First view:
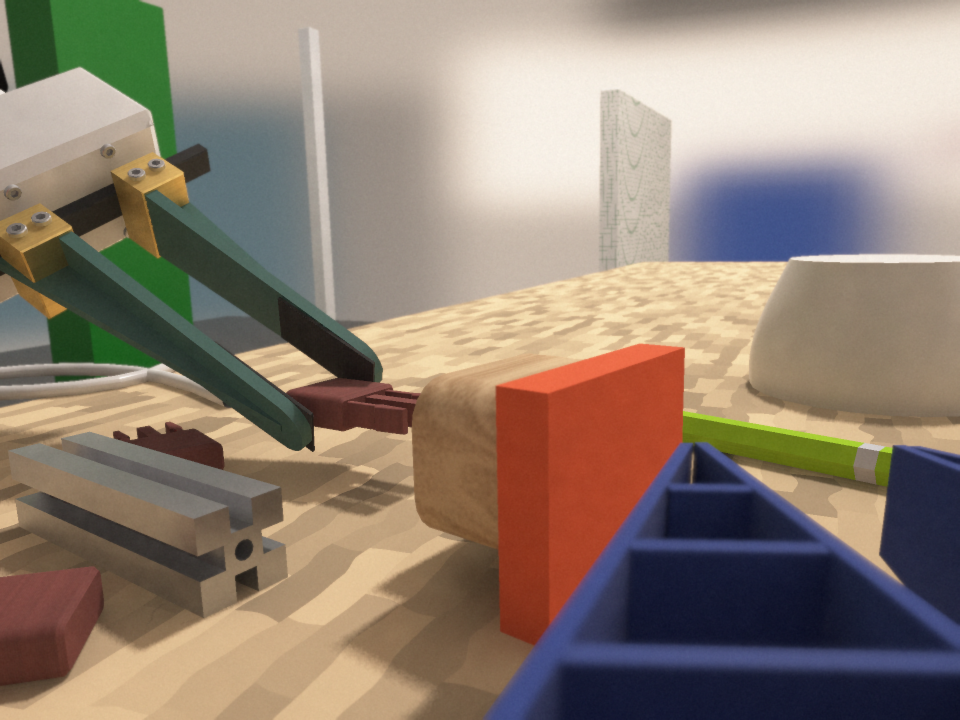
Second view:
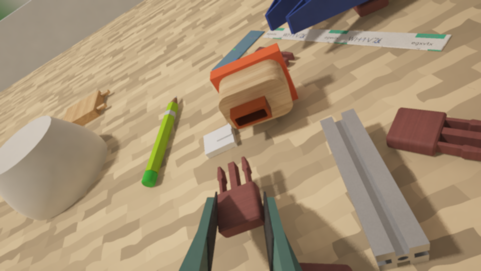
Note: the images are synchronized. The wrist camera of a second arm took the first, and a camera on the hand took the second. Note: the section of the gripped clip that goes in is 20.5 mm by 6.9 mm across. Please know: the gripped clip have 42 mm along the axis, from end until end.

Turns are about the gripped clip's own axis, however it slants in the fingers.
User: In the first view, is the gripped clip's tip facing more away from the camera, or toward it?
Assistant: toward
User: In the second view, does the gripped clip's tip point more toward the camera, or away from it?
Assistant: away
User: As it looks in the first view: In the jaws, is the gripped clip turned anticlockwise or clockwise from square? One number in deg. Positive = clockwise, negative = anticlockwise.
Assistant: 26
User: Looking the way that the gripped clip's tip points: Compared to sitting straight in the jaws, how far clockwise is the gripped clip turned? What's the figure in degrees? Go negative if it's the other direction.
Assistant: -26
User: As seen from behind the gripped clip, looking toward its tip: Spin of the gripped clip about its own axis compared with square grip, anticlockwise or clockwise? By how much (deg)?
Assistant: 26 deg anticlockwise
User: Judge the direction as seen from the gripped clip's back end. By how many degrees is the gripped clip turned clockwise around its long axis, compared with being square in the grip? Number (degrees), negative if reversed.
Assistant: -26
